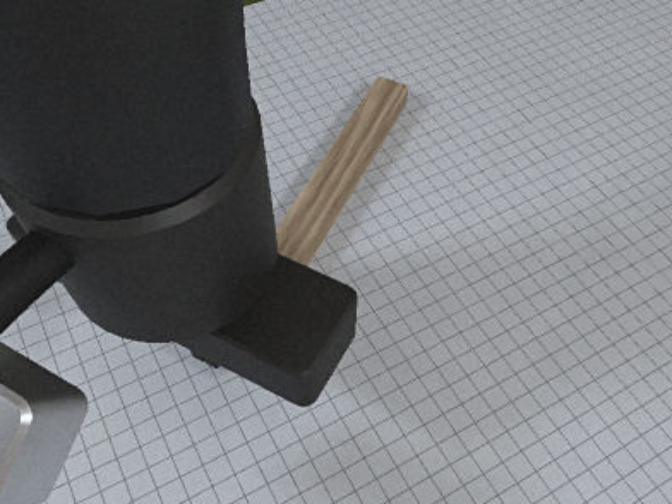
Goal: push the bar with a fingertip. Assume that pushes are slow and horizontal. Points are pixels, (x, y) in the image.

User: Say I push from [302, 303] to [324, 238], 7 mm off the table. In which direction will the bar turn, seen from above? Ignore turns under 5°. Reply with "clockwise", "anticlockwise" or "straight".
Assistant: straight
